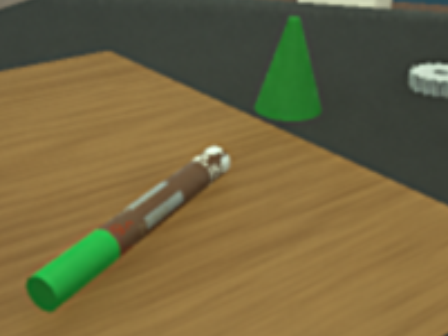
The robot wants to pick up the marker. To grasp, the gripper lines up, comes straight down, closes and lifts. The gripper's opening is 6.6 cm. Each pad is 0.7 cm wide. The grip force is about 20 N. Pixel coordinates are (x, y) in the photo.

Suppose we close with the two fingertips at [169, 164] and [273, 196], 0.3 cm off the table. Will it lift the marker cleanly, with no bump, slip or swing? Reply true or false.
true
